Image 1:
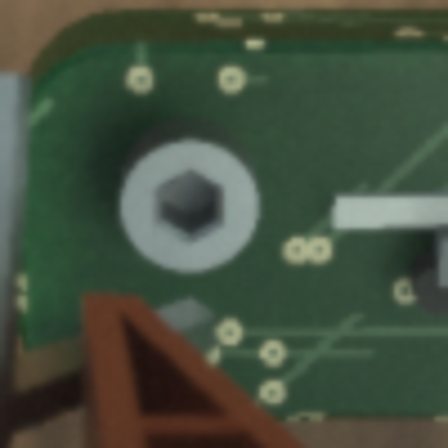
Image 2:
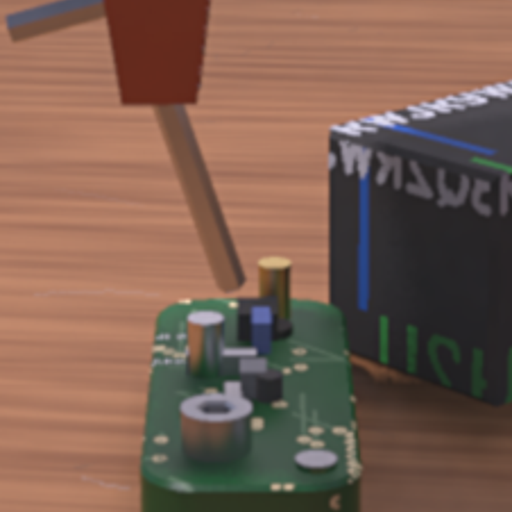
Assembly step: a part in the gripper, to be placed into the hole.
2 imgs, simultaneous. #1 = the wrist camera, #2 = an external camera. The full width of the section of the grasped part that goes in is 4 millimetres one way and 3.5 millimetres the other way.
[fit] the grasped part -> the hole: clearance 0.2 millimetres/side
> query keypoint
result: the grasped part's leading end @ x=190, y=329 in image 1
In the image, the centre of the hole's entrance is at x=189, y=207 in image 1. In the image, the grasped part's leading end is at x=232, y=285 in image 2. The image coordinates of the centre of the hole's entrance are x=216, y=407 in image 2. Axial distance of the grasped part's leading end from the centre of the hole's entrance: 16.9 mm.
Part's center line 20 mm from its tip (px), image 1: x=108, y=361
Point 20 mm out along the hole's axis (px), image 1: x=192, y=313
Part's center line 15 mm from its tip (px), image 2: x=198, y=190
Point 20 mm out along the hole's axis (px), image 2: x=215, y=263
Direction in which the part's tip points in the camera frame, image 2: [0.30, 0.84, 0.45]
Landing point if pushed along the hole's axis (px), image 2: x=233, y=407
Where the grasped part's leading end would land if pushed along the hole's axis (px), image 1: x=188, y=238
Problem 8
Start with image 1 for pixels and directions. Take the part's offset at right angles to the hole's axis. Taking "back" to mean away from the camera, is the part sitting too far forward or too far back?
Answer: too far back
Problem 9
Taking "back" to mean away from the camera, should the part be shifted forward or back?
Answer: forward
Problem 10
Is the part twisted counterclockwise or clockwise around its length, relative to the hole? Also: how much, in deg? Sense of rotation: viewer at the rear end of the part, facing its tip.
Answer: 1 deg clockwise
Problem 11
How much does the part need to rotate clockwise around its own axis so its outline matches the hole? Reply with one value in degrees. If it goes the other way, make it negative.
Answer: -1
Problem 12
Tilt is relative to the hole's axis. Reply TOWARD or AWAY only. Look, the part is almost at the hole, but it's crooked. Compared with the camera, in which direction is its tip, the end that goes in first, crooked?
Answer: AWAY
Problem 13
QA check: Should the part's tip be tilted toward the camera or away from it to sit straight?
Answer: The tip should be tilted 17° toward the camera.
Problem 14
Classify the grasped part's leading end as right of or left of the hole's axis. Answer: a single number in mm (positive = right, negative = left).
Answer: -0.1
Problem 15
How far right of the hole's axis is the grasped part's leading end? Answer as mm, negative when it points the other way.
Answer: -0.1
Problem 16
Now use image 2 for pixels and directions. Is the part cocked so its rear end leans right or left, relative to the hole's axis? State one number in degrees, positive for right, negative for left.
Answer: -17
